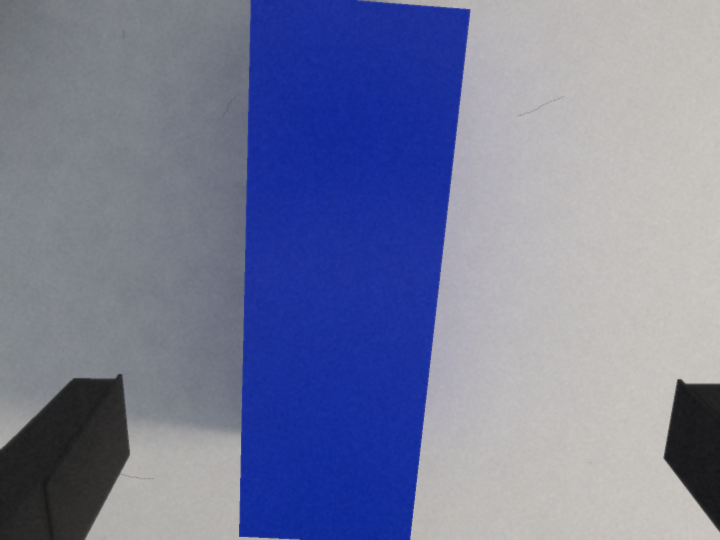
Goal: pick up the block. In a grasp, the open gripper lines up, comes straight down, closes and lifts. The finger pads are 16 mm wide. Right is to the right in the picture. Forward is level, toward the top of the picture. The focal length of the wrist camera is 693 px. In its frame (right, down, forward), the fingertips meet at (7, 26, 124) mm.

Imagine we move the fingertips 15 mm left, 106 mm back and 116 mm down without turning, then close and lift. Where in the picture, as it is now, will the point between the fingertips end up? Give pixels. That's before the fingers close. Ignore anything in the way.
(335, 508)

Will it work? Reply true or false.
false

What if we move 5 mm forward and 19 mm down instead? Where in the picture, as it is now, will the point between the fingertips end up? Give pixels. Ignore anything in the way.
(394, 346)

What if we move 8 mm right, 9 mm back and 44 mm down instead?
(421, 354)

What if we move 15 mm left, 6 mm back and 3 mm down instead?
(317, 435)

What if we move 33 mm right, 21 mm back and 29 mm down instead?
(532, 433)

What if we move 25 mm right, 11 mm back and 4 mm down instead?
(527, 454)
